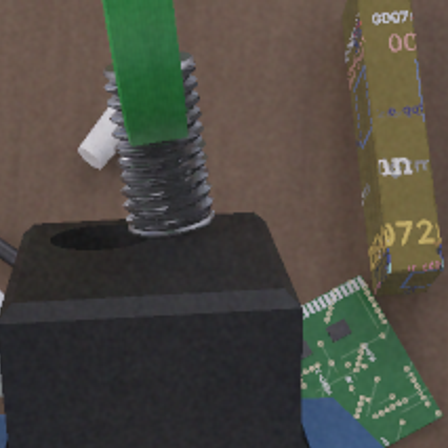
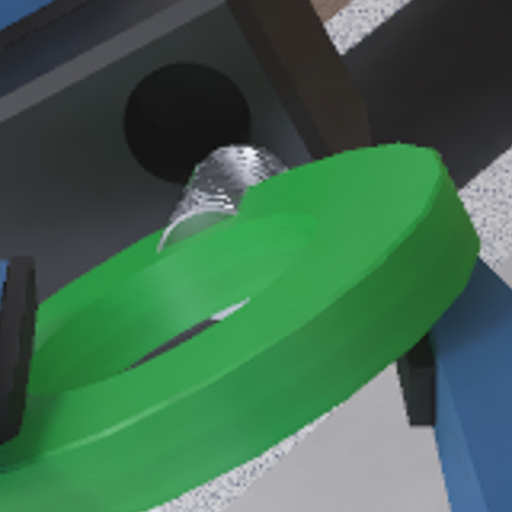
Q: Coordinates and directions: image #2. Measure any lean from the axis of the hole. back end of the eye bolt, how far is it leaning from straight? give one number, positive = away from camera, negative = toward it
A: -2°
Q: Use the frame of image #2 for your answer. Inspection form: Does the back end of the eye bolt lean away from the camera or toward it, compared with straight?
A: The back end leans 2° toward the camera.
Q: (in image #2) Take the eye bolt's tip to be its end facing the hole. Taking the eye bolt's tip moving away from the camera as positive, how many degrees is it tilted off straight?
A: 2°
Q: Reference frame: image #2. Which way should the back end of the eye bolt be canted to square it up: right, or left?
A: It should be canted right.
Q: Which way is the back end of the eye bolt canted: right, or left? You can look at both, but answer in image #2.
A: It's canted left.
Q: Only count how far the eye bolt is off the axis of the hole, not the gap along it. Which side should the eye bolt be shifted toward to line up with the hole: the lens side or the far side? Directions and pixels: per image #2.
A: the lens side
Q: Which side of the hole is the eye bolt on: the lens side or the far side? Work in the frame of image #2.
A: the far side
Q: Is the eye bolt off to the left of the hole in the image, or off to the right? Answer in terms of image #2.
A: It's off to the right.
